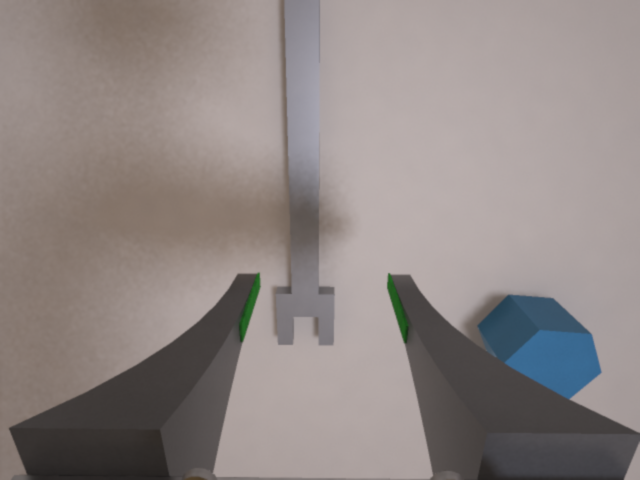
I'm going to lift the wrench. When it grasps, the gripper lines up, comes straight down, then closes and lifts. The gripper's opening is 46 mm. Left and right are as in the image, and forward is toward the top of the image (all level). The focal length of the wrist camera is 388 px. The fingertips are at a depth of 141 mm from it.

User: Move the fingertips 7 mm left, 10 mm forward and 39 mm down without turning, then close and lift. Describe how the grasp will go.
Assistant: The fingers miss it, and close on air.
